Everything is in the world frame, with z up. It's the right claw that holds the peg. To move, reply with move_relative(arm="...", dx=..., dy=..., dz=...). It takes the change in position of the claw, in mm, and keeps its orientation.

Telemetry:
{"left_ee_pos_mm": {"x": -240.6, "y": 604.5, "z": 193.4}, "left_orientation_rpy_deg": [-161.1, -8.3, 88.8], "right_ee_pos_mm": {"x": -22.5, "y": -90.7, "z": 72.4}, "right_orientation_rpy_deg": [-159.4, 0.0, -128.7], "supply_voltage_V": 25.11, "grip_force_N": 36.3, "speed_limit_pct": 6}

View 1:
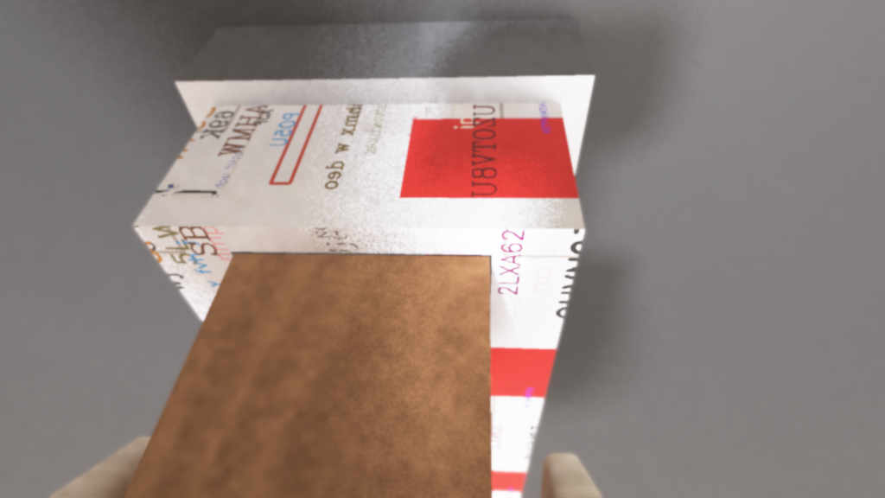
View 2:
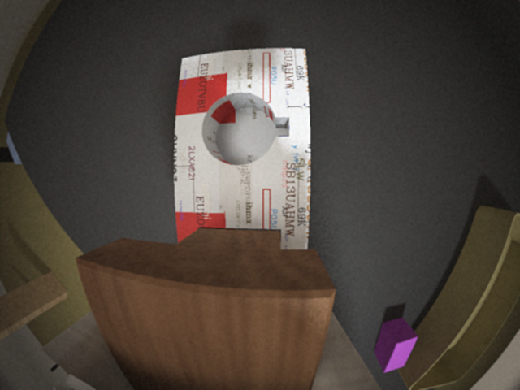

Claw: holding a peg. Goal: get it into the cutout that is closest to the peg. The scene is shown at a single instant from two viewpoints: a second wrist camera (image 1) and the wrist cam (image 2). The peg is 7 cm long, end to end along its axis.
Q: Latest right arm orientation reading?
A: [-159.4, 0.0, -128.7]
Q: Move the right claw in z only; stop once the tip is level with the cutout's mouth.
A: move_relative(arm="right", dx=0.0, dy=0.0, dz=-0.2)
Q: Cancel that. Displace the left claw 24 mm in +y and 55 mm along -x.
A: move_relative(arm="left", dx=-55.0, dy=24.0, dz=0.0)
